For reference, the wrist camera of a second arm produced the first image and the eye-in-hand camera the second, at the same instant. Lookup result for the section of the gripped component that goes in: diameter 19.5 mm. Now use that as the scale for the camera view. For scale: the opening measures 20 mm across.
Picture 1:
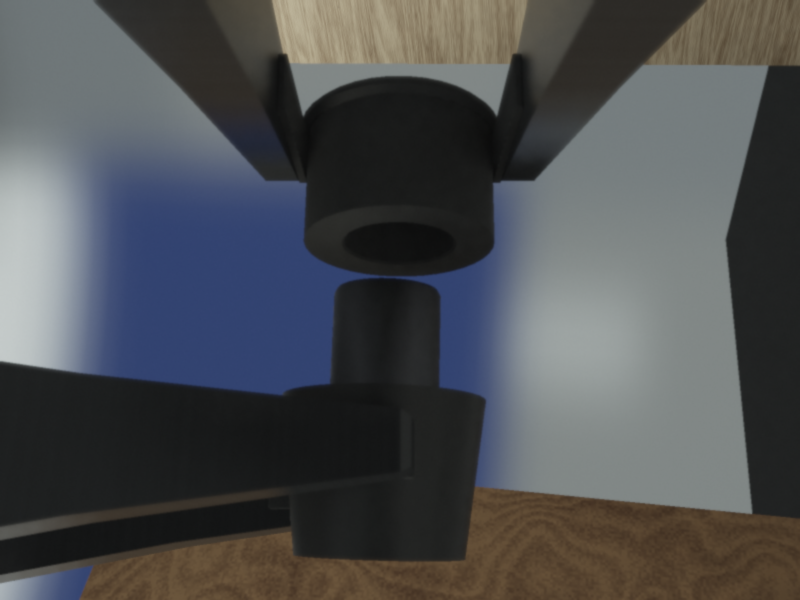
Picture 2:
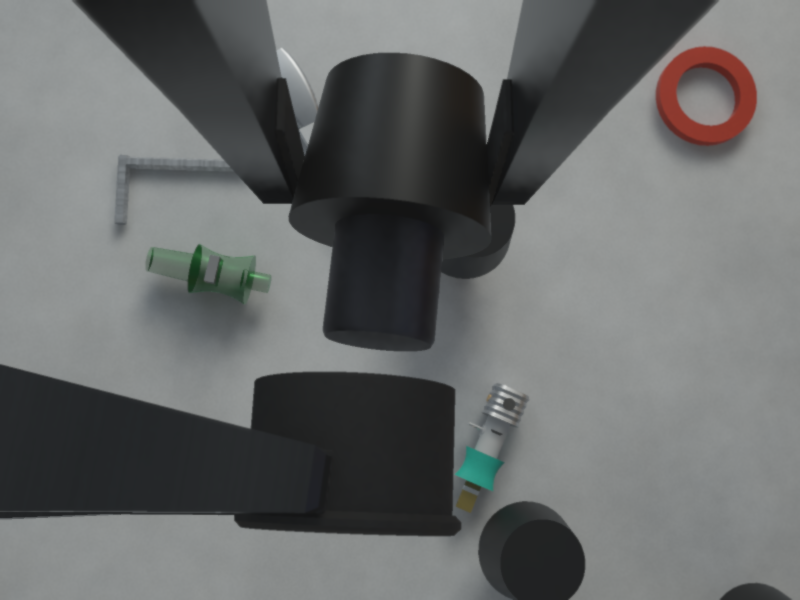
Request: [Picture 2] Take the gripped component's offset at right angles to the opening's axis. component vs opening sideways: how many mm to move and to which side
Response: 3 mm, left

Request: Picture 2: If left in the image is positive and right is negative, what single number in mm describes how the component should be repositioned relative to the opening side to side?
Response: +3 mm

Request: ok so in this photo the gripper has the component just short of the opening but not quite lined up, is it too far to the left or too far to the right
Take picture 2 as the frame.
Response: too far to the right

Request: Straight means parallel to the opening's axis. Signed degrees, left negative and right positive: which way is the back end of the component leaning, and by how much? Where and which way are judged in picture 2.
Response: +4°

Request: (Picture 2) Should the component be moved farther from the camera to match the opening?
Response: Yes

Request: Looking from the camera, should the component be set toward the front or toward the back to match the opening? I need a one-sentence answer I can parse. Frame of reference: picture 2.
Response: It should be set toward the back.

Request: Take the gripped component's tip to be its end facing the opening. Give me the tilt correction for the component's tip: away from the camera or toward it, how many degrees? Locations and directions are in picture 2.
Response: Toward the camera, 2°

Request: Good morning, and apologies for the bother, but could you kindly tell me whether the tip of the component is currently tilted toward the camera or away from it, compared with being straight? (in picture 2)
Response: Away

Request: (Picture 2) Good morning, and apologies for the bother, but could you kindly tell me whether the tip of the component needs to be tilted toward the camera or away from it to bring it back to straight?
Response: Toward
